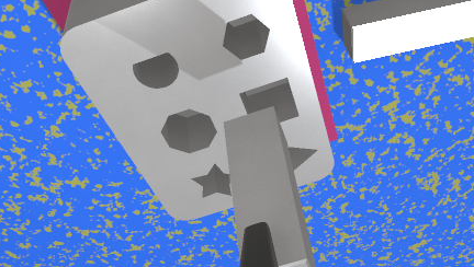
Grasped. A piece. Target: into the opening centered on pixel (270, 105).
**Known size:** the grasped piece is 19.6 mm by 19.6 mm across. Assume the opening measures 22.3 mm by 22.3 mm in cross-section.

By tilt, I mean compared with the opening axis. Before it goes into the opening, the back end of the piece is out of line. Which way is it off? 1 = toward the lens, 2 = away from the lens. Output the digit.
2
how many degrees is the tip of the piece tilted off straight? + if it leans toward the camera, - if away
+4°
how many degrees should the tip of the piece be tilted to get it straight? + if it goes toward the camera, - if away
-4°
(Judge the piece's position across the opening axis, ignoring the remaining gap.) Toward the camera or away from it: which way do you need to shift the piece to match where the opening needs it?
Away
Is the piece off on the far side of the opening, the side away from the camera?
No
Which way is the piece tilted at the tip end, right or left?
Right
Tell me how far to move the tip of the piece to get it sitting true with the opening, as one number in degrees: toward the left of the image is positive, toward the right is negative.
2°
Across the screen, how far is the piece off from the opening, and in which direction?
8 mm to the left
